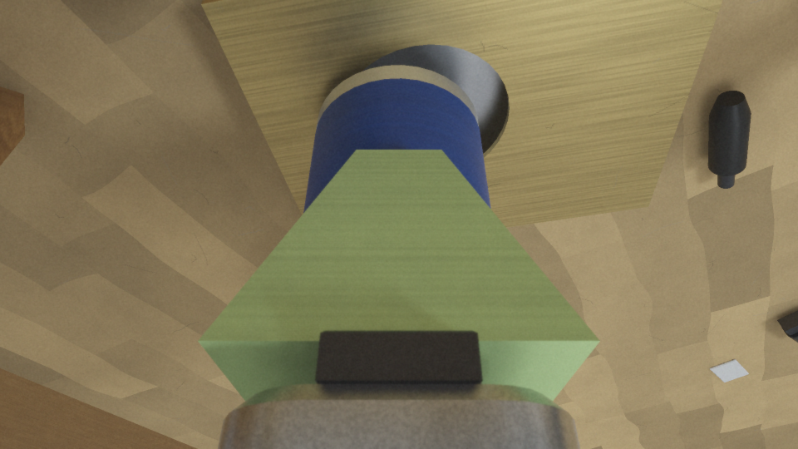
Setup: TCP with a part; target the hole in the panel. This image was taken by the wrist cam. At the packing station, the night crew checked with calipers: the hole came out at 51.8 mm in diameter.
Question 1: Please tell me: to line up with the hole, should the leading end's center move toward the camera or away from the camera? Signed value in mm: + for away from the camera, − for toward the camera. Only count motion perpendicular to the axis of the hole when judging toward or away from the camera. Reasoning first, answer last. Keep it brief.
Leading end at (397, 129), hole at (424, 122)
Gap along the axis ≈ 3.1 mm
Pushed straight in, it lands at (397, 122)
Its miss has a component of 3.2 px toward the camera
Scale that way ≈ 2.6 px/mm
Offset = 3.2 / 2.6 = 1.2 mm
Final answer: 1.2
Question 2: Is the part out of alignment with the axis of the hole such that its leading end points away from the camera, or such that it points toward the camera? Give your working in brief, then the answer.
Leading end at (397, 129)
10 mm back along its center line: (397, 153)
If it were straight, that would be at (400, 151)
The difference has a component of 1.0 px away from the camera
At about 2.6 px/mm, that's 1.0 / 2.6 = 0.4 mm
Its rear end leans asin(0.4 / 10) = 2° that way, so its leading end points toward the camera
Final answer: toward
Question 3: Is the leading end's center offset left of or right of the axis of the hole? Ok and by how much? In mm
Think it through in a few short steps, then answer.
Leading end at (397, 129), hole at (424, 122)
Gap along the axis ≈ 3.1 mm
Pushed straight in, it lands at (397, 122)
Its miss has a component of 27.2 px left
Scale that way ≈ 3.27 px/mm
Offset = 27.2 / 3.27 = 8.3 mm
Final answer: left, 8.3 mm
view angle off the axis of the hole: 39 degrees
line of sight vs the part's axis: 42 degrees
